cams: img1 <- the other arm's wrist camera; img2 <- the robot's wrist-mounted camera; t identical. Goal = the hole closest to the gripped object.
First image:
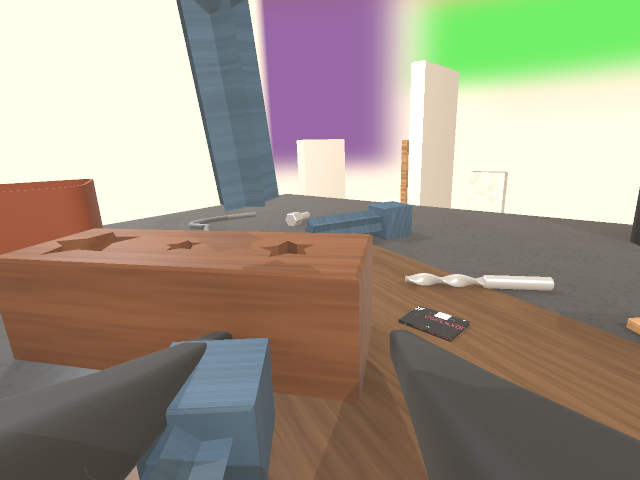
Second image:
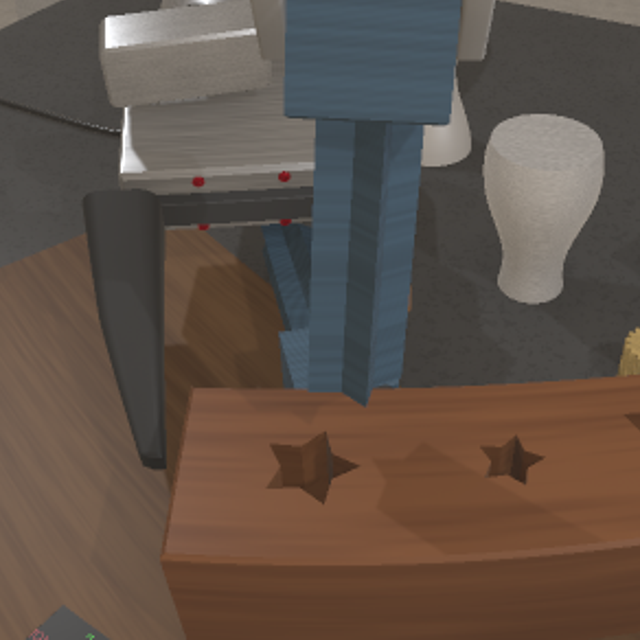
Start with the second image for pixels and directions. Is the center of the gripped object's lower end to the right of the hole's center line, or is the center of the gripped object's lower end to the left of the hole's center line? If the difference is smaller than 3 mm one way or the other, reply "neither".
right
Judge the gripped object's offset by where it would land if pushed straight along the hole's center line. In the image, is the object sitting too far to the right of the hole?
Yes
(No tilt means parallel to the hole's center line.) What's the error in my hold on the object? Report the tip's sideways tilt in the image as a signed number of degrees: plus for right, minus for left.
-4°
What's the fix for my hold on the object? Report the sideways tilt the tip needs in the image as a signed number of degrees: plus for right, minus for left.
4°
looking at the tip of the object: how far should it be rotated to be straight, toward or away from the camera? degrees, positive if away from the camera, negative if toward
+5°
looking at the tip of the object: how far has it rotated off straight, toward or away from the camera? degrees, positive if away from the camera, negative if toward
-5°
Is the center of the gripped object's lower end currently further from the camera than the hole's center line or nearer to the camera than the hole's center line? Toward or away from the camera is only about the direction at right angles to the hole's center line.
further
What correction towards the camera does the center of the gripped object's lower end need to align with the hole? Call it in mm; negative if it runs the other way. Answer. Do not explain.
12
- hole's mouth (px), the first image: [287, 248]
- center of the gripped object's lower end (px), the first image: [248, 202]
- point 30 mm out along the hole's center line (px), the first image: [283, 185]
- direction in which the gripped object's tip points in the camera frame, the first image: [0.11, 0.93, 0.34]
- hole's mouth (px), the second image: [308, 466]
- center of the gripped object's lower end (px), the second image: [350, 375]
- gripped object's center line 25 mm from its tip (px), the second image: [354, 301]
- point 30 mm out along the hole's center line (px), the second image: [303, 394]
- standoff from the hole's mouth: 24 mm
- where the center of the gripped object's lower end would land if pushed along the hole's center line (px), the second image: [352, 432]
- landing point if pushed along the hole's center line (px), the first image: [253, 255]
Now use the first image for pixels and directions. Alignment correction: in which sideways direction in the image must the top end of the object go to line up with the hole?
Right
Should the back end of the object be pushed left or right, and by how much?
Right, 5°
